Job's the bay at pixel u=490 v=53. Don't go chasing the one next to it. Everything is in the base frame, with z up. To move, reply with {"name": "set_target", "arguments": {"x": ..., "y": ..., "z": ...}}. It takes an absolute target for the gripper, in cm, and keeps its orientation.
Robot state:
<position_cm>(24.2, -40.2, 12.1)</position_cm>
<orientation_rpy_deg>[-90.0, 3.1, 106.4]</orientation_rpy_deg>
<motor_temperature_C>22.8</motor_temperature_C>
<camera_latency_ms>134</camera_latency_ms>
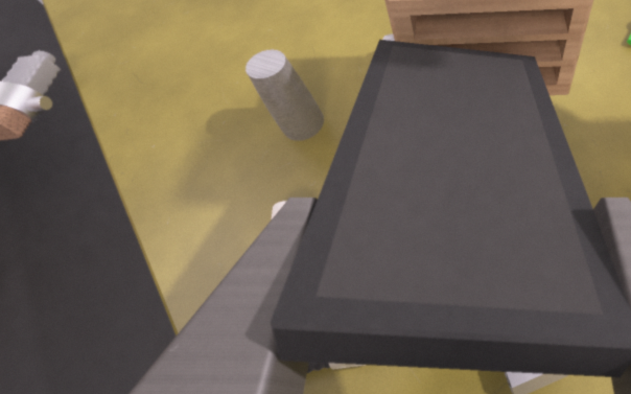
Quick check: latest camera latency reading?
134 ms
